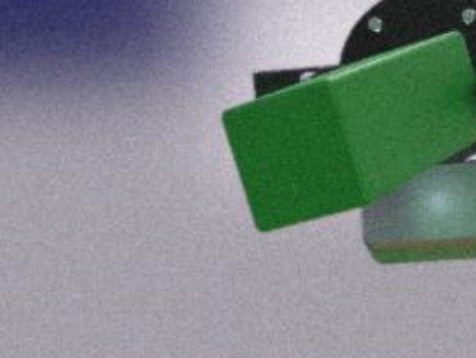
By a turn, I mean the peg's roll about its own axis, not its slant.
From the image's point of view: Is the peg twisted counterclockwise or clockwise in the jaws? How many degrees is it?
counterclockwise, 12.7 degrees
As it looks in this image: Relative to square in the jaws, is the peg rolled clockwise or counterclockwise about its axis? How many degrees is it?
counterclockwise, 12.7 degrees
